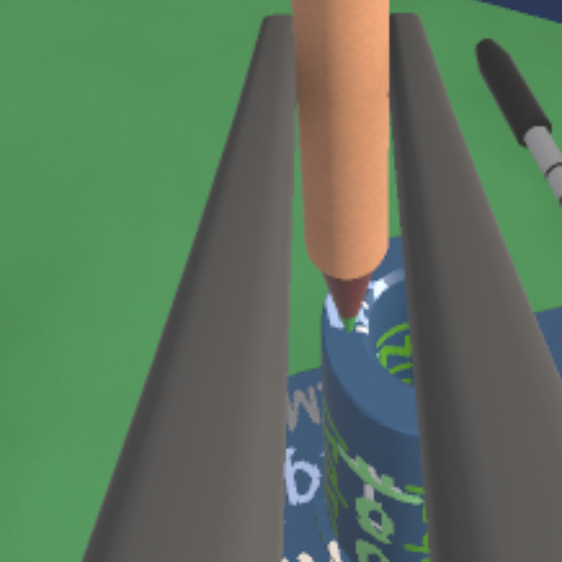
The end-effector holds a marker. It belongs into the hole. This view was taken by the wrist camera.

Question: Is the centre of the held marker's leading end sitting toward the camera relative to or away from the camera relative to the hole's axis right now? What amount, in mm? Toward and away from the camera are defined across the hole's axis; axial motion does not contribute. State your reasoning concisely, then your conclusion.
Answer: Bottom at (348, 328), hole at (423, 324)
Gap along the axis ≈ 10.4 mm
Pushed straight in, it lands at (349, 374)
Its miss has a component of 55.4 px toward the camera
Scale that way ≈ 6.31 px/mm
Offset = 55.4 / 6.31 = 8.8 mm
So: toward, 8.8 mm

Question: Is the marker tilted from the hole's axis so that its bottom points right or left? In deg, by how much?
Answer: 0°

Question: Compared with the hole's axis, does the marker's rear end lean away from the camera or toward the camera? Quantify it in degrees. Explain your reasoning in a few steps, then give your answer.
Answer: Bottom at (348, 328)
50 mm back along its center line: (342, 93)
If it were straight, that would be at (347, 66)
The difference has a component of 25.8 px toward the camera
At about 5.71 px/mm, that's 25.8 / 5.71 = 4.5 mm
Its rear end leans asin(4.5 / 50) = 5° that way, so its bottom points away from the camera
So: toward, 5°
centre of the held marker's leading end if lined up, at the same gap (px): (425, 278)
